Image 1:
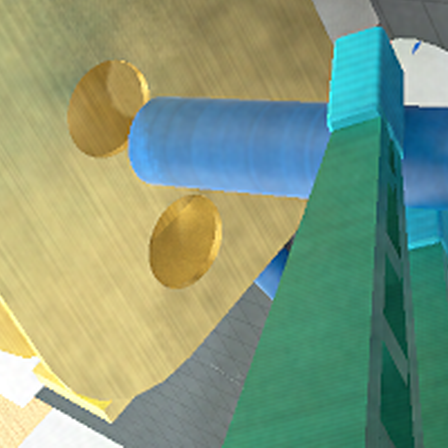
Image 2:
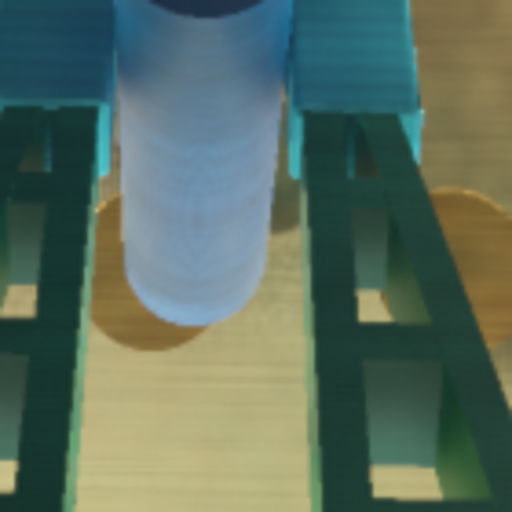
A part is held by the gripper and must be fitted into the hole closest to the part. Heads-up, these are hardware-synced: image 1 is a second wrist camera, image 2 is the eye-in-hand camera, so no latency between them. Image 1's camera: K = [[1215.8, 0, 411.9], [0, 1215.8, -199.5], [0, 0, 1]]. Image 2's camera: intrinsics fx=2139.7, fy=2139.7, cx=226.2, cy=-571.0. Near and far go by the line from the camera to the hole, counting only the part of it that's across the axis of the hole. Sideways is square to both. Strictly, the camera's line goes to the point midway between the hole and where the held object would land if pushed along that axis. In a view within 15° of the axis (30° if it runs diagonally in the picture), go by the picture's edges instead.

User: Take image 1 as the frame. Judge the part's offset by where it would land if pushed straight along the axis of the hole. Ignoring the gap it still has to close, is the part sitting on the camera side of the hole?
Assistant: No
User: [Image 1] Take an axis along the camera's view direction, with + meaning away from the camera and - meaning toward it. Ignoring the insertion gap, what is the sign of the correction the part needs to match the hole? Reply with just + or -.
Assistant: -
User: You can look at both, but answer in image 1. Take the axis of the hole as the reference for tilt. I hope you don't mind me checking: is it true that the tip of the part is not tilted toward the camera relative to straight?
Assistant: No
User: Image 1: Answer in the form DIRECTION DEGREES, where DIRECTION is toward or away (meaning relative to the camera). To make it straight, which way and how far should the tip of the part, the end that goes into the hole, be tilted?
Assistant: away 7
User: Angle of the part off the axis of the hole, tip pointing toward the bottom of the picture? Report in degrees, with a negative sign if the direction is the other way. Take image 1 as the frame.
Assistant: 9
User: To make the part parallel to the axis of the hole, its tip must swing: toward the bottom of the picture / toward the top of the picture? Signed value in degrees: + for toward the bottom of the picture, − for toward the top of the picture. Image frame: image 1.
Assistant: -9
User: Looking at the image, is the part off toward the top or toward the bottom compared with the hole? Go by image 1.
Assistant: It's off toward the bottom of the image.
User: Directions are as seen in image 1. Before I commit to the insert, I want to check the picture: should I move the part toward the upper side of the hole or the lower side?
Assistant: Move it toward the upper side in the picture.
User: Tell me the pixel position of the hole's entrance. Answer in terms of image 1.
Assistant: [109, 108]
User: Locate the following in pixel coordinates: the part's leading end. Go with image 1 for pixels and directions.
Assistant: [159, 139]
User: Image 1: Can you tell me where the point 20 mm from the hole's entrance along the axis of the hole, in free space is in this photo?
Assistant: [189, 130]
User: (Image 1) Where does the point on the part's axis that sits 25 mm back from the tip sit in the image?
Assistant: [288, 148]
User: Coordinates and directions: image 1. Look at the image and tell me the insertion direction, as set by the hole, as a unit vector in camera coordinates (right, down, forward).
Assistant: [-0.75, 0.01, 0.66]
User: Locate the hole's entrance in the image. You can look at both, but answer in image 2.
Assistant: [153, 265]
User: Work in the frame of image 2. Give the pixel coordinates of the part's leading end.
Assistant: [194, 252]
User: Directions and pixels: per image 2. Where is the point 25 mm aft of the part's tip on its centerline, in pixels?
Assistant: [198, 146]
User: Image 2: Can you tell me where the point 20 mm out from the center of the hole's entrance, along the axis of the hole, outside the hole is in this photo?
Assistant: [149, 232]
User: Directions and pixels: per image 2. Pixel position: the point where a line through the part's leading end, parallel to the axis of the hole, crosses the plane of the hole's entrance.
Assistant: [194, 268]
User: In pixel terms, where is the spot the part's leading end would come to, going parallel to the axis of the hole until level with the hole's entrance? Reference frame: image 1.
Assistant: [119, 128]
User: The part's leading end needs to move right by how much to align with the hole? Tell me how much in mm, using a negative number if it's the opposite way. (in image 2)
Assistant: -4.0
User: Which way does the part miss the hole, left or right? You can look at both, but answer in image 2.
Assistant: right
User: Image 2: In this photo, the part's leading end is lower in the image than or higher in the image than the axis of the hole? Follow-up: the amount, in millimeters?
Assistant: 0.2 mm lower
